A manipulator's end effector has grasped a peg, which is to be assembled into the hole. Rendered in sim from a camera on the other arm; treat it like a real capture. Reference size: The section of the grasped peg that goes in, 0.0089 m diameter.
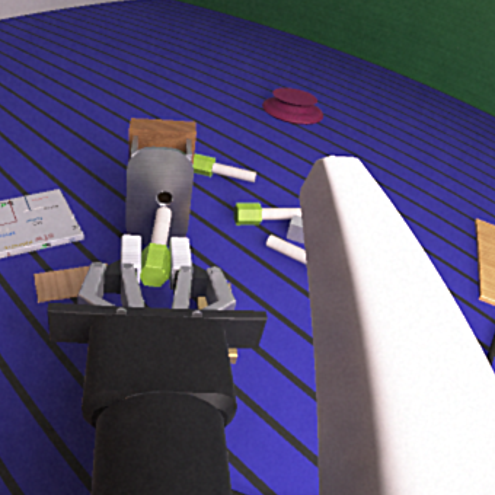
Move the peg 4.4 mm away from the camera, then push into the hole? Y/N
No. That move goes the wrong way. Swing the peg's back end 4 degrees right, pivoting on its tip. Shift the peg 4.4 mm towards the camera. Then push it straight in.
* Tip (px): (164, 212)
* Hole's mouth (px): (164, 198)
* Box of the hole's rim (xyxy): [157, 192, 172, 205]
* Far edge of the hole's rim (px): (164, 205)
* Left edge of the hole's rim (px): (157, 198)
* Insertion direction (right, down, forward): [0.08, -0.59, 0.80]
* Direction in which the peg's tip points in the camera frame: [0.15, -0.61, 0.78]
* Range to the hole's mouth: 30.7 cm
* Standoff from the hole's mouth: 9.3 mm
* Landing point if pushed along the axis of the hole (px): (164, 204)
